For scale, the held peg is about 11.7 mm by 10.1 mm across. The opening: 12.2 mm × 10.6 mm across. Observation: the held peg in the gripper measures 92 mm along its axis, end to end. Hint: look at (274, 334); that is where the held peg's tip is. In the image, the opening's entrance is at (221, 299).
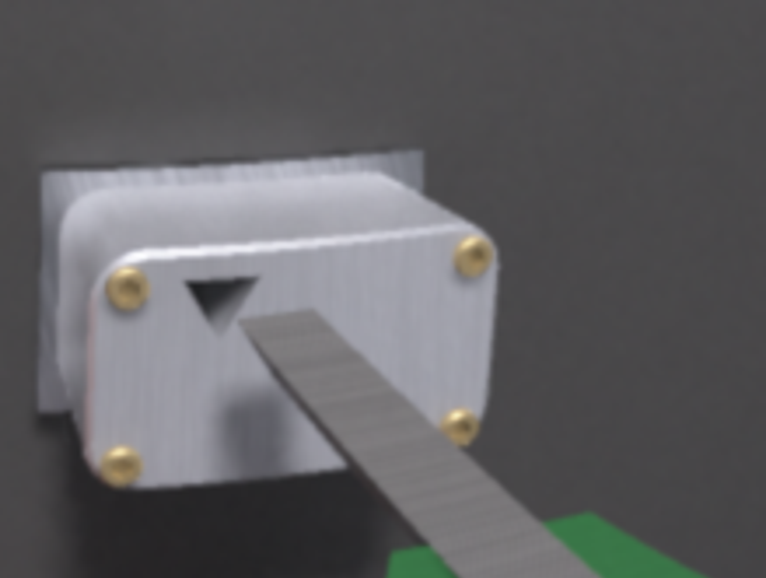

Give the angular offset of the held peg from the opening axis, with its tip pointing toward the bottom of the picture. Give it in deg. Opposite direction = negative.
-4
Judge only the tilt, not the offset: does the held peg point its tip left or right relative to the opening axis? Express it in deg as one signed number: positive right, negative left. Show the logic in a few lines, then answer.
Tip at (274, 334)
50 mm back along its center line: (425, 501)
If it were straight, that would be at (396, 479)
The difference has a component of 34.1 px right
At about 8.82 px/mm, that's 34.1 / 8.82 = 3.9 mm
Its rear end leans asin(3.9 / 50) = 4° that way, so its tip points left
Answer: -4
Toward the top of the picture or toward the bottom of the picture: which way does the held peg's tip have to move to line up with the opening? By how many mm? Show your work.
Tip at (274, 334), opening at (221, 299)
Gap along the axis ≈ 15.1 mm
Pushed straight in, it lands at (248, 303)
Its miss has a component of 5.9 px toward the bottom of the picture
Scale that way ≈ 5.97 px/mm
Offset = 5.9 / 5.97 = 1.0 mm
Answer: 1.0 mm up
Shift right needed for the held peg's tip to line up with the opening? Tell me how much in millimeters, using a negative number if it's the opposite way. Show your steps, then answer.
Tip at (274, 334), opening at (221, 299)
Gap along the axis ≈ 15.1 mm
Pushed straight in, it lands at (248, 303)
Its miss has a component of 27.3 px right
Scale that way ≈ 6.39 px/mm
Offset = 27.3 / 6.39 = 4.3 mm
Answer: -4.3
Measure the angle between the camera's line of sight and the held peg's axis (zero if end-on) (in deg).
32
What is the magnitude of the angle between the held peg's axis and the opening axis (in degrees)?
6
